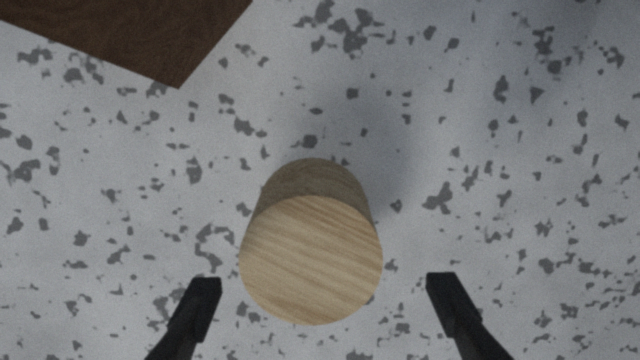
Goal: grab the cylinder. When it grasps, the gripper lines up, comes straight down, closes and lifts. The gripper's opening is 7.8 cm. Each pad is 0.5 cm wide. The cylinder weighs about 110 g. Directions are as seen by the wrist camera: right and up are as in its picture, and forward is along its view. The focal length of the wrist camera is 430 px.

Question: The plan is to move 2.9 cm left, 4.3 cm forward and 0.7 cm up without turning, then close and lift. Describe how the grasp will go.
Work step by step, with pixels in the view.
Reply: Open fingertips: (182, 249) and (342, 246)
Their height above the table: 3.4 cm
Way in: a finger hits the cylinder at (372, 267).
Answer: A finger hits the cylinder on the way in.

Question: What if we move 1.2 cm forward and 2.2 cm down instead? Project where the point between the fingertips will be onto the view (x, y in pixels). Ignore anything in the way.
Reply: (323, 330)

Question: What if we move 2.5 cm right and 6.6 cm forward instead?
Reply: (368, 253)

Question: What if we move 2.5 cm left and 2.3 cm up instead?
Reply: (259, 224)

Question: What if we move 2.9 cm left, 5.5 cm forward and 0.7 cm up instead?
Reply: (266, 243)
